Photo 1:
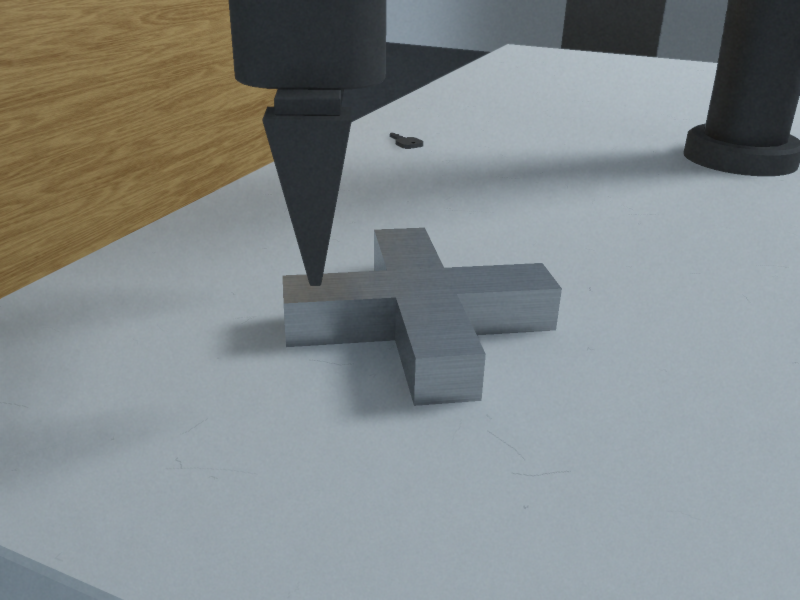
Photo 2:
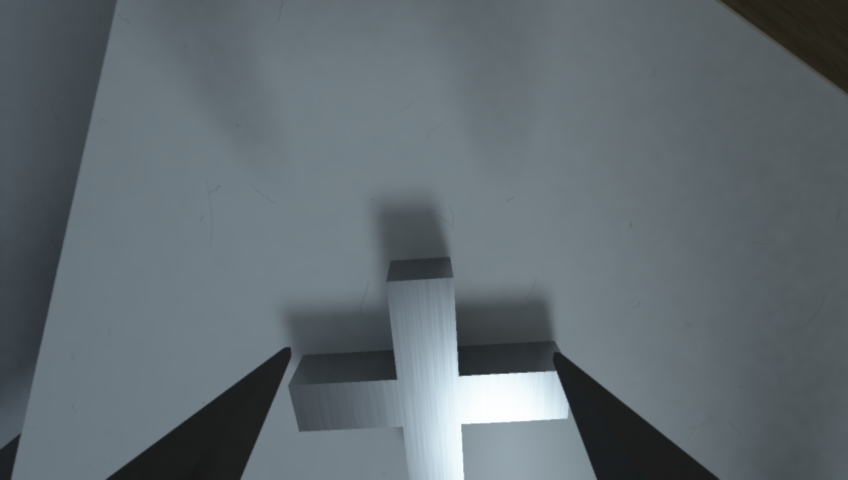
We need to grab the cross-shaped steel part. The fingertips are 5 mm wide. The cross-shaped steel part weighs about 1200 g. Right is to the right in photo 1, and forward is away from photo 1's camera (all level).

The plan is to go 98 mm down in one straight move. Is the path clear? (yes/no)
no
